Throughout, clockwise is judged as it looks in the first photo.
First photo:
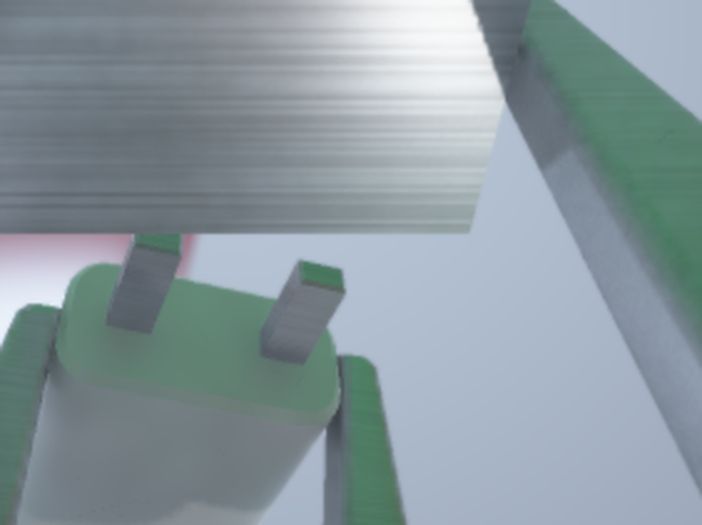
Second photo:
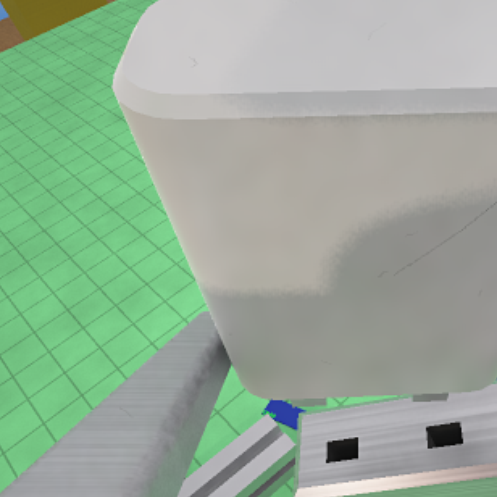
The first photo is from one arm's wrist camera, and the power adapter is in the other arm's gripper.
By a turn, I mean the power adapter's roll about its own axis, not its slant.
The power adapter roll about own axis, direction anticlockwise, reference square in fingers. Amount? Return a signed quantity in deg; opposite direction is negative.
-3
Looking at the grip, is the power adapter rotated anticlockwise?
No
